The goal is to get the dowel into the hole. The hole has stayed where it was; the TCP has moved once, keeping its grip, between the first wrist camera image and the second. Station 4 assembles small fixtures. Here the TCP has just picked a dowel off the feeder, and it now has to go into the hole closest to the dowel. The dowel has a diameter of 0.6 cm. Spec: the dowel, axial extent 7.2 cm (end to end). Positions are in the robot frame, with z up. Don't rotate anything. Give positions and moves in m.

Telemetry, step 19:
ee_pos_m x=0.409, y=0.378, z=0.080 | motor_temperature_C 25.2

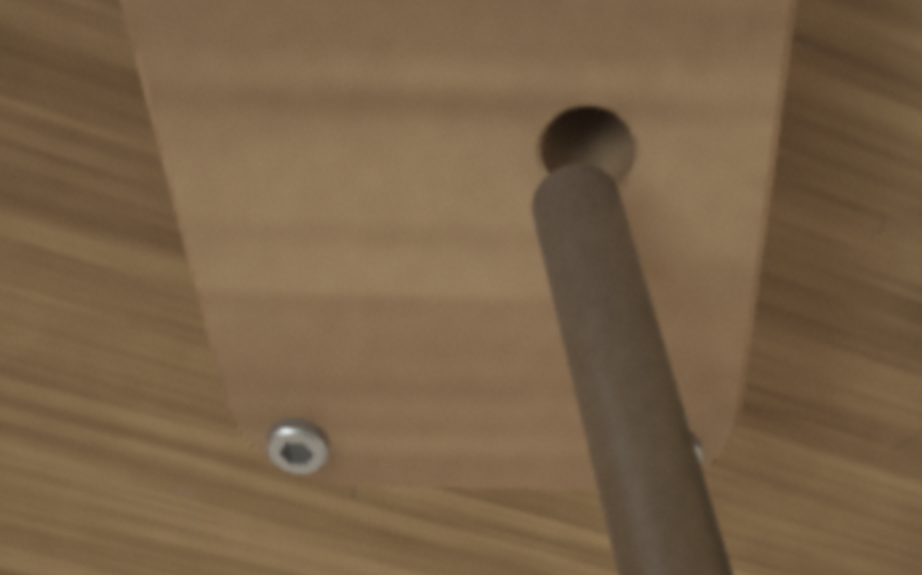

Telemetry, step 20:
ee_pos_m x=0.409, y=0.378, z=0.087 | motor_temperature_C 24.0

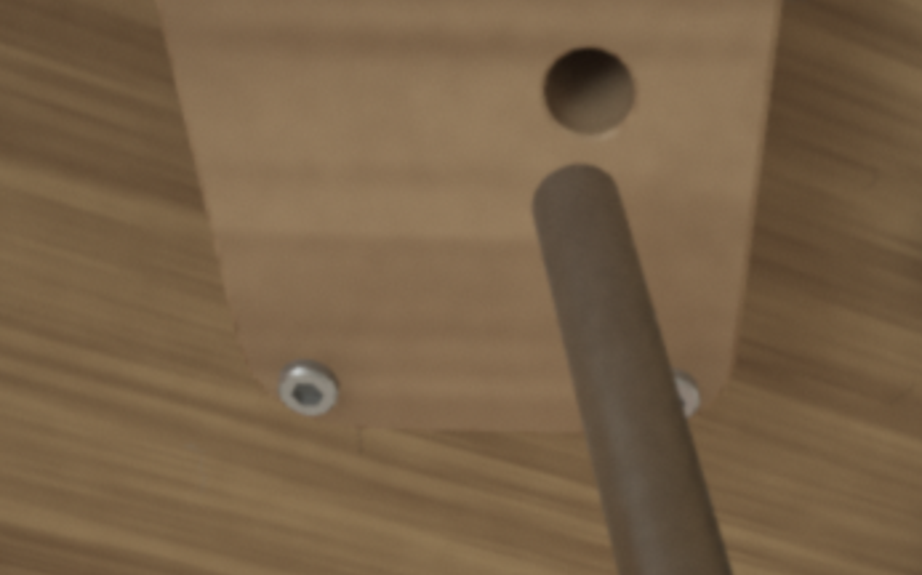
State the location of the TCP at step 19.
x=0.409, y=0.378, z=0.080

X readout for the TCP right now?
0.409
